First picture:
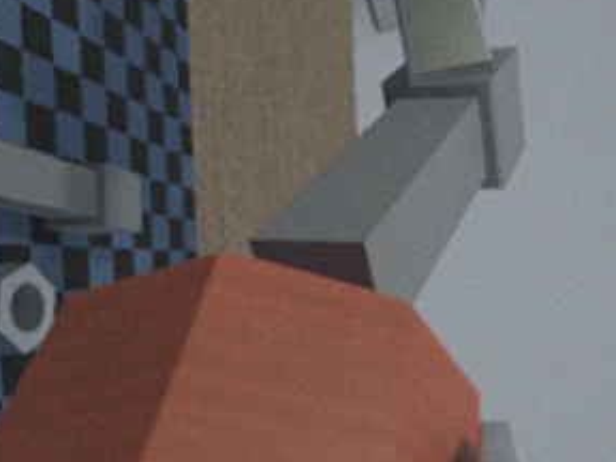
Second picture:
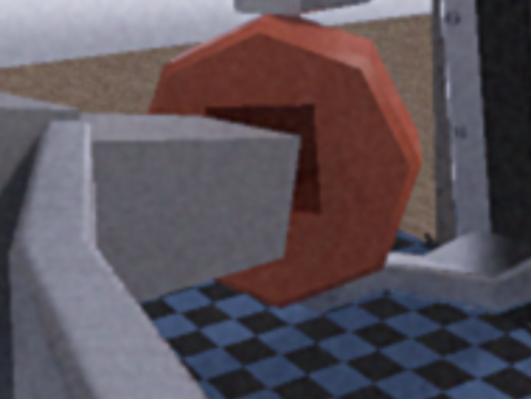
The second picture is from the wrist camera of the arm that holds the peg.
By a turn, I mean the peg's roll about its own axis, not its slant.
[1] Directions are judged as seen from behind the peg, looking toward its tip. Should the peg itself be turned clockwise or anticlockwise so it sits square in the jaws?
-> Anticlockwise
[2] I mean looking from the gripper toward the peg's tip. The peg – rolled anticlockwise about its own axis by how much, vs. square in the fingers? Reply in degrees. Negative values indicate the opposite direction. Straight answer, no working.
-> -10
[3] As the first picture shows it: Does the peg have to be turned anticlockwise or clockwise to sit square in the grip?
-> Clockwise
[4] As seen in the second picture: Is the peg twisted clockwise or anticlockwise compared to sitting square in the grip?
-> Clockwise
